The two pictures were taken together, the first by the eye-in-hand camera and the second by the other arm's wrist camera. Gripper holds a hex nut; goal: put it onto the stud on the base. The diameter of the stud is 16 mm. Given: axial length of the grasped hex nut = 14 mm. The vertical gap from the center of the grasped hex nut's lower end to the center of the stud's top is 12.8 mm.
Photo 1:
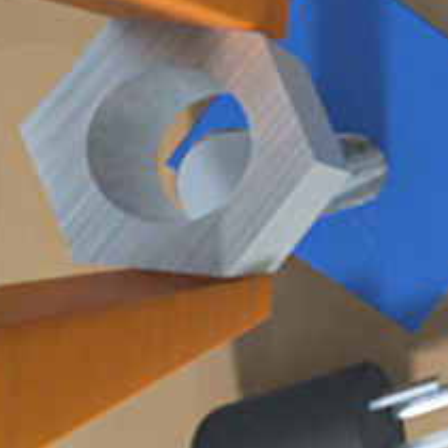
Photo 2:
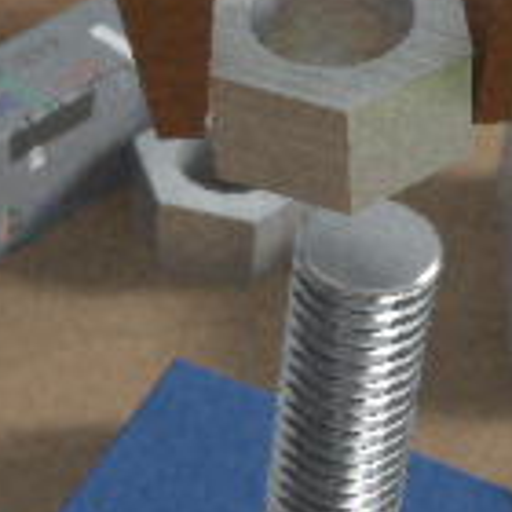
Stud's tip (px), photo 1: (232, 184)
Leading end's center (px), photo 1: (227, 159)
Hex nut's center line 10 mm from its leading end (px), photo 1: (186, 149)
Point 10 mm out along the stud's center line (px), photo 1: (198, 189)
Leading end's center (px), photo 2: (336, 119)
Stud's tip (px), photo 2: (369, 241)
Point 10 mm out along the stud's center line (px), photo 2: (379, 168)
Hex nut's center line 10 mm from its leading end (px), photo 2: (333, 43)
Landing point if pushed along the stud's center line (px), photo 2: (325, 214)
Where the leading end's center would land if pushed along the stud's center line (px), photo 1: (267, 157)
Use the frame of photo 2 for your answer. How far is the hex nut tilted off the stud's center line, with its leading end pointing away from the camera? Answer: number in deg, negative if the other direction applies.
3
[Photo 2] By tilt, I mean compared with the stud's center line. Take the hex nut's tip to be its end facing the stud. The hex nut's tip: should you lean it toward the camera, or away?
toward
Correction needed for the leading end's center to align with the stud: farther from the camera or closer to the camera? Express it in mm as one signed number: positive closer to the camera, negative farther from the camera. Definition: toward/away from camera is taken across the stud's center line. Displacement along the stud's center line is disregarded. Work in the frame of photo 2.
3.5
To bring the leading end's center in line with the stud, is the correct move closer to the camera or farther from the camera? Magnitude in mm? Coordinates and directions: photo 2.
3.5 mm closer
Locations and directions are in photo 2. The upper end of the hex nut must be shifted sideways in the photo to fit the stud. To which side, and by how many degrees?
Right, 7°
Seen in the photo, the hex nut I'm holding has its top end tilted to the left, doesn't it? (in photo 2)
Yes
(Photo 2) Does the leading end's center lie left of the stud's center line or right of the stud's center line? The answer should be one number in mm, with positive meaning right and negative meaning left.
-5.0
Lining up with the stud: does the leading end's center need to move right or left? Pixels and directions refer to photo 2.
Right
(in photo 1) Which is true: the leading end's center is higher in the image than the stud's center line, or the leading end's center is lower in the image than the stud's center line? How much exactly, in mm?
3.3 mm higher
